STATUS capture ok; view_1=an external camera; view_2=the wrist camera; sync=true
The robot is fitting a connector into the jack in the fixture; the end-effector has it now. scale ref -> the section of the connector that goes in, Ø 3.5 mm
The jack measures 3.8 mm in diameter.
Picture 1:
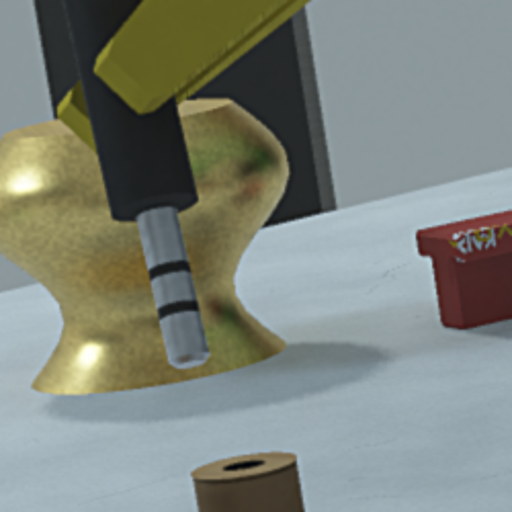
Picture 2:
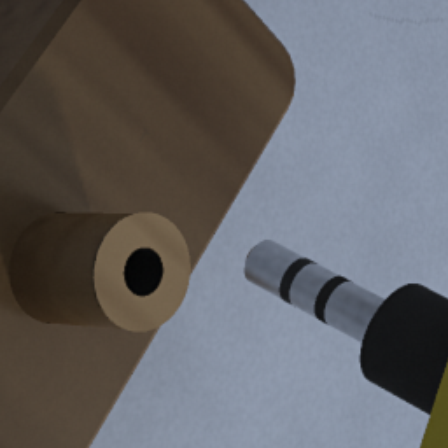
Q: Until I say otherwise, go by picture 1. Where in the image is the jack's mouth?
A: (244,465)
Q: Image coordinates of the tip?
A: (190,364)
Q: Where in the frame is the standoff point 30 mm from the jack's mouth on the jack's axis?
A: (186,120)
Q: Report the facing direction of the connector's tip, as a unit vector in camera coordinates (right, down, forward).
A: [0.24, 0.96, -0.17]
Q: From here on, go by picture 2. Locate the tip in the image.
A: (256,258)
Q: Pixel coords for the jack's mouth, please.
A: (143,271)
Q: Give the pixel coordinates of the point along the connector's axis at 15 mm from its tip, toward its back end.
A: (407,338)
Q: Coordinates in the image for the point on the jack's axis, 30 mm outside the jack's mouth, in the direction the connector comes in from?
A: (436,285)
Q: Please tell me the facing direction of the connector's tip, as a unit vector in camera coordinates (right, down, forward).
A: [-0.80, -0.31, 0.51]
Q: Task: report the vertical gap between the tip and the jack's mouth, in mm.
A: 9.6 mm
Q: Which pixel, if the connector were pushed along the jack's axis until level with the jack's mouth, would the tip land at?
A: (173,255)
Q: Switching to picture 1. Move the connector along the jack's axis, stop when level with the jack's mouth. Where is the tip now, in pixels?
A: (209,473)
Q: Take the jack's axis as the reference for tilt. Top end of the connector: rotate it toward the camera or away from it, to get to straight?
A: Toward
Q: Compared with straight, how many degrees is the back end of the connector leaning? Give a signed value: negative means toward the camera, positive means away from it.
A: +21°
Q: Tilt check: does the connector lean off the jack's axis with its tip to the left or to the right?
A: right
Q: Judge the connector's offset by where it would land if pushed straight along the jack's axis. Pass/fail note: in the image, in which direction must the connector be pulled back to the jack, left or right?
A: Right
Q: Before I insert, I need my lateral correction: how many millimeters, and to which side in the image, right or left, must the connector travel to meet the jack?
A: 3.0 mm, right
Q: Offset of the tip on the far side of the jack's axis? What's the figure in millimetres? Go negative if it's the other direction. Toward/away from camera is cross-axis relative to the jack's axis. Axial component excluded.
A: -0.8
